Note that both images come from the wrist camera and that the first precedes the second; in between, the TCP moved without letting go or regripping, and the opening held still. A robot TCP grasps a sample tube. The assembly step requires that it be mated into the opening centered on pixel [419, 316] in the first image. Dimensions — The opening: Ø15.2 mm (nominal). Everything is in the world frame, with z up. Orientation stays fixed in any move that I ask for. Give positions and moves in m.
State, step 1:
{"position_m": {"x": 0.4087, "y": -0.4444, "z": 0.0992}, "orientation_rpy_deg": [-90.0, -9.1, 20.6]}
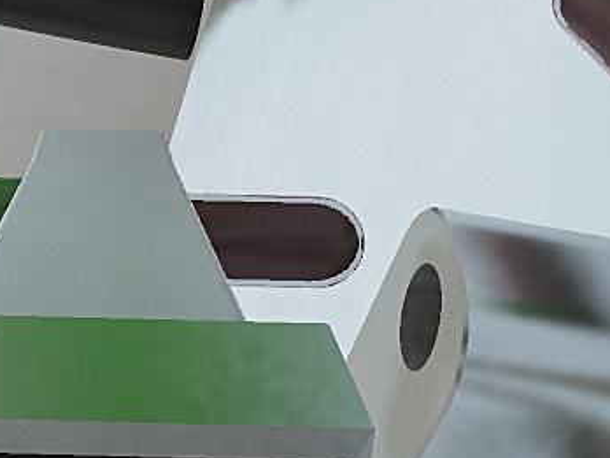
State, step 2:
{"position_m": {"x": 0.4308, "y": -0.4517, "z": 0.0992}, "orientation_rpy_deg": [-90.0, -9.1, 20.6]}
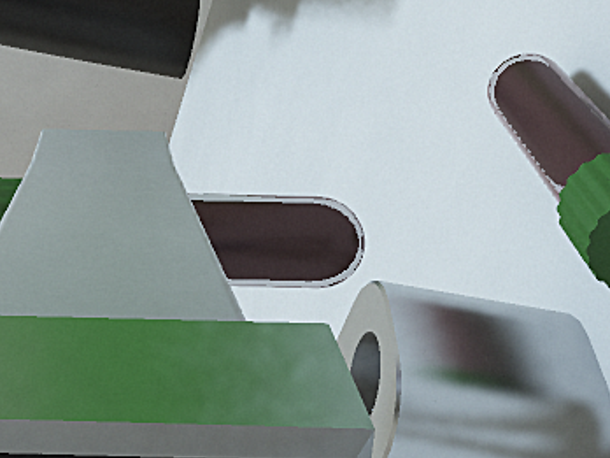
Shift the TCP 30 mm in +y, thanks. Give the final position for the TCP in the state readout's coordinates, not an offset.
{"x": 0.4308, "y": -0.4217, "z": 0.0992}
